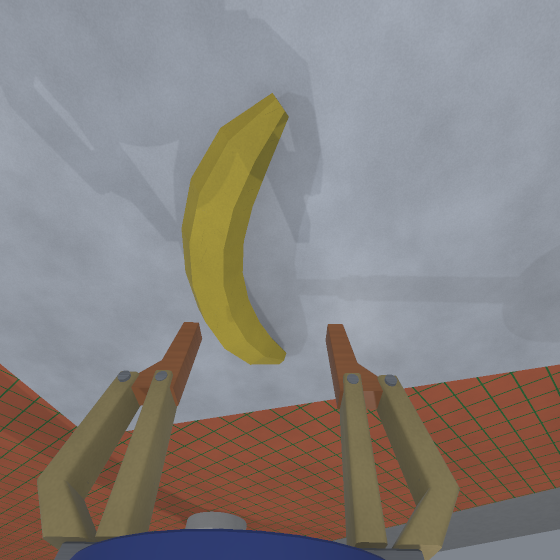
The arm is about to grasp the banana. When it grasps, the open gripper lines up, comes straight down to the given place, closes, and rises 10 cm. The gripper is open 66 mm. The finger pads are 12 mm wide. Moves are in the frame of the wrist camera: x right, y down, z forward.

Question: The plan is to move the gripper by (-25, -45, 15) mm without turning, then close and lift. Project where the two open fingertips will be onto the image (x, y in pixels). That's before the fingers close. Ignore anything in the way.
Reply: (165, 249) and (278, 250)

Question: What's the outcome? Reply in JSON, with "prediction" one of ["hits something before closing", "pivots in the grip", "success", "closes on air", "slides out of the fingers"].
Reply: {"prediction": "success"}

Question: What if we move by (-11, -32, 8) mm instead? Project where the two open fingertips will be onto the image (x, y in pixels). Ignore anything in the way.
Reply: (184, 270) and (303, 271)

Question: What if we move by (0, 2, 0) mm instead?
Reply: (200, 334) and (325, 336)

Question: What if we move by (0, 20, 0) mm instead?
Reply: (200, 369) and (326, 371)

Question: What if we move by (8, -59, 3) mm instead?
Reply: (216, 220) and (339, 221)

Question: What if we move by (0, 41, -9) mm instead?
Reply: (195, 418) and (329, 420)

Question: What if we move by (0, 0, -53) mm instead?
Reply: (154, 361) and (353, 364)

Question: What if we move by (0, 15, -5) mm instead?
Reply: (197, 361) and (328, 363)
